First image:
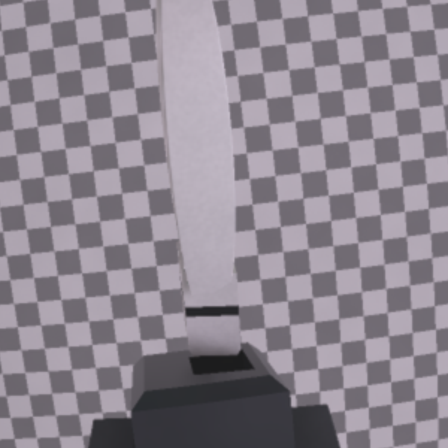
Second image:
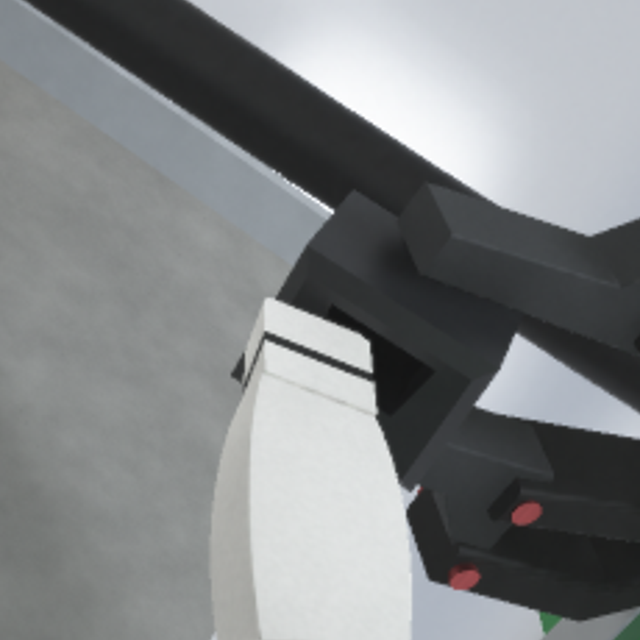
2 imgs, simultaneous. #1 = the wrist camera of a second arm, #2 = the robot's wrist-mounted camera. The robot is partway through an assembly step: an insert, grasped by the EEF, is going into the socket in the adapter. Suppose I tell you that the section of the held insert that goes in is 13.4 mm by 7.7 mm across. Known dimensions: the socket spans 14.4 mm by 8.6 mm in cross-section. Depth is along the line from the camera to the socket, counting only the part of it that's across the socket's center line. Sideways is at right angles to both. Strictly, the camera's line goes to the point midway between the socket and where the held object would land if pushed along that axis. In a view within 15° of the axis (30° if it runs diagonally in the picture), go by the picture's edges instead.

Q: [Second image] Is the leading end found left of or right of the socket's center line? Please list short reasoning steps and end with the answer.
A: Leading end at (301, 337), socket at (366, 364)
Gap along the axis ≈ 2.3 mm
Pushed straight in, it lands at (307, 328)
Its miss has a component of 68.5 px left
Scale that way ≈ 8.57 px/mm
Offset = 68.5 / 8.57 = 8.0 mm
Answer: left
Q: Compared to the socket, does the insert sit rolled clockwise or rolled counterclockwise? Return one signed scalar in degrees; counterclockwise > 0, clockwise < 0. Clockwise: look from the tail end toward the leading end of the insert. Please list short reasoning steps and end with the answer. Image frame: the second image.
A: Across its leading end, its midline runs from (257, 319) to (344, 354)
Matched to the socket, that would run from (257, 320) to (345, 353)
So it's rolled about 1° clockwise
Answer: -1
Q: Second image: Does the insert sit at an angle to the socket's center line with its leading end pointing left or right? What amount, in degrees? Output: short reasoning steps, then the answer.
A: Leading end at (301, 337)
30 mm back along its center line: (309, 516)
If it were straight, that would be at (205, 465)
The difference has a component of 114.3 px right
At about 10.18 px/mm, that's 114.3 / 10.18 = 11.2 mm
Its tail end leans asin(11.2 / 30) = 22° that way, so its leading end points left
Answer: left, 22°
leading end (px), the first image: (211, 336)
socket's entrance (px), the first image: (219, 362)
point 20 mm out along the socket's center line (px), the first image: (204, 228)
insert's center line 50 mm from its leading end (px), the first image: (184, 17)
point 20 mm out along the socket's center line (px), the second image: (314, 447)
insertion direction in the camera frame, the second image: [0.37, -0.38, 0.85]
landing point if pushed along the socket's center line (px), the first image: (212, 351)
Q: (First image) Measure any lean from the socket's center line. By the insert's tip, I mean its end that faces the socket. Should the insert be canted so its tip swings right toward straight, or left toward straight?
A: Right
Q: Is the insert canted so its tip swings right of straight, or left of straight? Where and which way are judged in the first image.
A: Left
